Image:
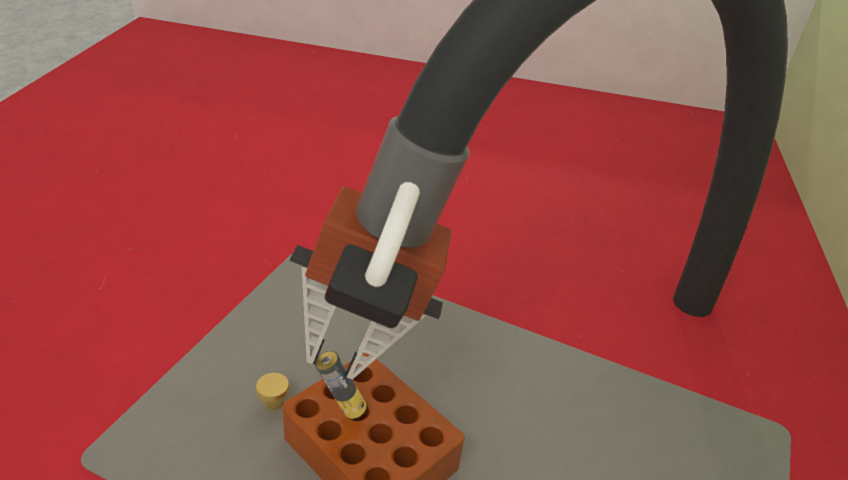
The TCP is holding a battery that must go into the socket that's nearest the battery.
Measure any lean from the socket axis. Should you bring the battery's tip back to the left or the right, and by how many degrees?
The left, 21°
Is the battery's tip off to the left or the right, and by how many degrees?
The right, 21°
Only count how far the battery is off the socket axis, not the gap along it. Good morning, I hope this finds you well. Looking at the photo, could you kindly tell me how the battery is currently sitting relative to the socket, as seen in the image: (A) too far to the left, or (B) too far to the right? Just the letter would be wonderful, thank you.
A
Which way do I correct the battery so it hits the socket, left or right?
right
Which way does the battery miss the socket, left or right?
left
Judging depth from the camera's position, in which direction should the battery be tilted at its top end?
Away from the camera's position
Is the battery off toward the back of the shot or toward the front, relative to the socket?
Toward the front
